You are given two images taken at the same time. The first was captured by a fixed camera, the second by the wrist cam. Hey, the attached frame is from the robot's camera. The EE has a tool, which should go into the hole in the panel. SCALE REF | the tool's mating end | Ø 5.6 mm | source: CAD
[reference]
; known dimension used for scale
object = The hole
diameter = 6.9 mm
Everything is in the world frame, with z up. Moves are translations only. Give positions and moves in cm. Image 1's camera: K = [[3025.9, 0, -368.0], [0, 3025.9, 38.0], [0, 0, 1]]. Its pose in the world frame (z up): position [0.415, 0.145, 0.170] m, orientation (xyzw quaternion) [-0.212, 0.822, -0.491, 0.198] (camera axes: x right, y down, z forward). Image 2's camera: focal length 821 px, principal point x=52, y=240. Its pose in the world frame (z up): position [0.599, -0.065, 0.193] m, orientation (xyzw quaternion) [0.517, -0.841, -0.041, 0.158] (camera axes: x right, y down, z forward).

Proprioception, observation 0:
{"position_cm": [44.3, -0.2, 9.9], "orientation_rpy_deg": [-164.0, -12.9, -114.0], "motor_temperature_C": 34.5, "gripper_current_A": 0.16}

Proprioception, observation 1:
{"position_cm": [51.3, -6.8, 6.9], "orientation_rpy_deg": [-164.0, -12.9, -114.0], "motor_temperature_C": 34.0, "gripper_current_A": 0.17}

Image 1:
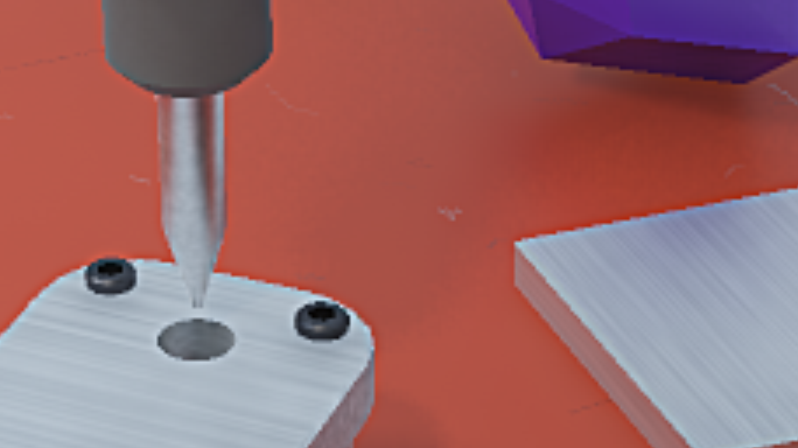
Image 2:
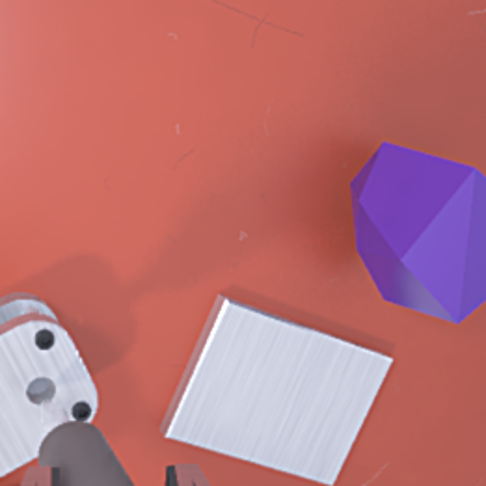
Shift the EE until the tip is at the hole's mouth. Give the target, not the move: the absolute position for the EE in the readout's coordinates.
[51.3, -6.8, 6.5]
